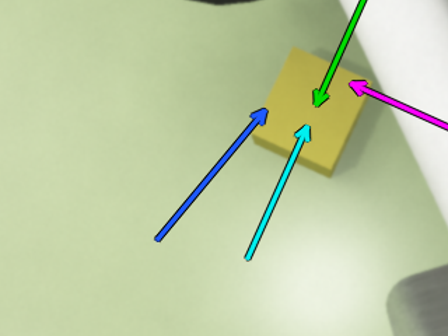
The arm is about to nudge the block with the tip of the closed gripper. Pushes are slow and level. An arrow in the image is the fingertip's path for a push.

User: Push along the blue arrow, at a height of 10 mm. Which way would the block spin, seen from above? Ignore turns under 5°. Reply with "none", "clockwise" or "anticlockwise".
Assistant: clockwise
